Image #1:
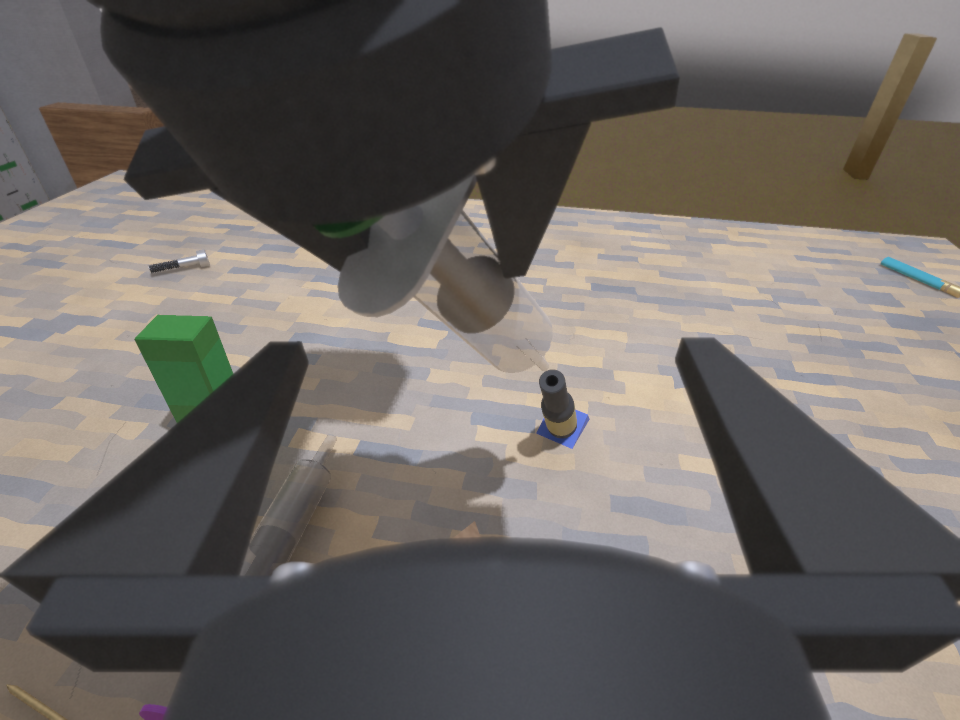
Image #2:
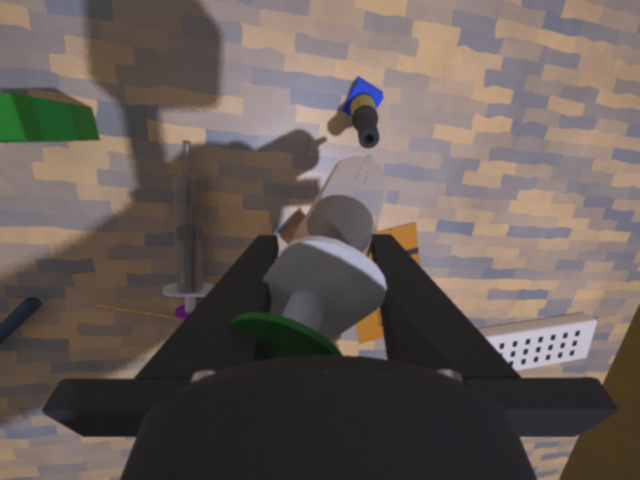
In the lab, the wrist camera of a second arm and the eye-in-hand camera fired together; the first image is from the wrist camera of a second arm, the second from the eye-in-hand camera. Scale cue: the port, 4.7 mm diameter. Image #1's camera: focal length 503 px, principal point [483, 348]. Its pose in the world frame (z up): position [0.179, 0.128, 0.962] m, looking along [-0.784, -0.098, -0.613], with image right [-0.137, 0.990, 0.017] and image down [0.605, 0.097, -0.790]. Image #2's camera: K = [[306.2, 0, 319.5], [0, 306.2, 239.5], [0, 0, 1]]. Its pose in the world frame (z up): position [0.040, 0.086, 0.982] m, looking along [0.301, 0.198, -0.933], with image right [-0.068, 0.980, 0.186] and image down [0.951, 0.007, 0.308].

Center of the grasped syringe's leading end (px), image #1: [544, 366]
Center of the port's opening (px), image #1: [551, 380]
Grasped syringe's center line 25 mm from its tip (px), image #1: [513, 334]
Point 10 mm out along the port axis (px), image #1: [549, 369]
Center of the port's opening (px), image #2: [369, 139]
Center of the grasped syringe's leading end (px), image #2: [369, 158]
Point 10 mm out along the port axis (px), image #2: [371, 148]
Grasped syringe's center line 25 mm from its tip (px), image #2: [356, 188]
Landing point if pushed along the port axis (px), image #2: [366, 142]
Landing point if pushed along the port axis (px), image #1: [549, 385]
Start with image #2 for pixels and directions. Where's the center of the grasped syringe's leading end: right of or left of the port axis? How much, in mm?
1.5 mm left
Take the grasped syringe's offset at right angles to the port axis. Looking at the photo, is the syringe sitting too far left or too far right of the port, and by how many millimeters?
Too far left, 1.5 mm
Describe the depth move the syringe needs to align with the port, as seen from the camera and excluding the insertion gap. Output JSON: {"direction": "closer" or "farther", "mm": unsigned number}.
{"direction": "closer", "mm": 1.4}
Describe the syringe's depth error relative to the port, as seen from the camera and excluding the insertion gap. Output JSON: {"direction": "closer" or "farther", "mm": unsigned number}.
{"direction": "farther", "mm": 1.4}
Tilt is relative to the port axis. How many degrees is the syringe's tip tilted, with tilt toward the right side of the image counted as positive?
15°
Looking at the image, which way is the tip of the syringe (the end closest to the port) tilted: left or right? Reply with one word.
right
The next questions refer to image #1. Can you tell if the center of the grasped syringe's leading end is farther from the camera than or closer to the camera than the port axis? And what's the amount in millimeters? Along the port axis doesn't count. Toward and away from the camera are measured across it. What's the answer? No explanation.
1.6 mm closer
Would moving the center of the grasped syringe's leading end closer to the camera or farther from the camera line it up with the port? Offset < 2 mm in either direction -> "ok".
ok
